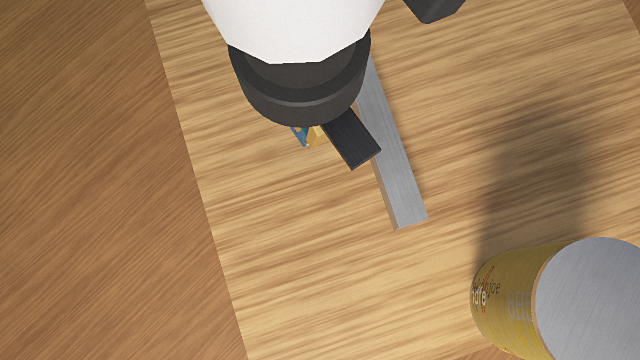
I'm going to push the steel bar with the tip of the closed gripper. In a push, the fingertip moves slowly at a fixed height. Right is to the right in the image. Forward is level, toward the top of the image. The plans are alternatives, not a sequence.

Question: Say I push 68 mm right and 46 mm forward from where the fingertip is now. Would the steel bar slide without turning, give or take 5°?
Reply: No

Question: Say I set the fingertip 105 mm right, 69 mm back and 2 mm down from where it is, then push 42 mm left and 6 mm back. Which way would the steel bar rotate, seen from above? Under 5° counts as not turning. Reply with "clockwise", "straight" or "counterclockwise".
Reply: clockwise

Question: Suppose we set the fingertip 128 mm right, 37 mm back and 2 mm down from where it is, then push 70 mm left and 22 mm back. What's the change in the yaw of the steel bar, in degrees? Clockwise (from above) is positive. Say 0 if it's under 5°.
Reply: 25

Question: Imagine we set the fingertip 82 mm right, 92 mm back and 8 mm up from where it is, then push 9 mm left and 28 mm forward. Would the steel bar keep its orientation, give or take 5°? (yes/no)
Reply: yes

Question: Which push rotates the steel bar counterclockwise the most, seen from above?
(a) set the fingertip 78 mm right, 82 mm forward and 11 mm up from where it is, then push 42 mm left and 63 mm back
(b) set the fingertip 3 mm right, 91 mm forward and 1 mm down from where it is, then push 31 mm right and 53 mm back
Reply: (a)

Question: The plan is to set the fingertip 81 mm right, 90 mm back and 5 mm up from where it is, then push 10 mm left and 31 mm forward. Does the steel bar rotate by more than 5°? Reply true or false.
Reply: false

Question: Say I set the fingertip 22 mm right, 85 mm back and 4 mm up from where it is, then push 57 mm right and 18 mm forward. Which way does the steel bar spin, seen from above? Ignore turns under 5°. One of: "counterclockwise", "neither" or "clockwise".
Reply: counterclockwise

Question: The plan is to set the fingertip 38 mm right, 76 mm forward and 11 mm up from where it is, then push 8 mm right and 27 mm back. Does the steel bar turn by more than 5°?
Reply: No.
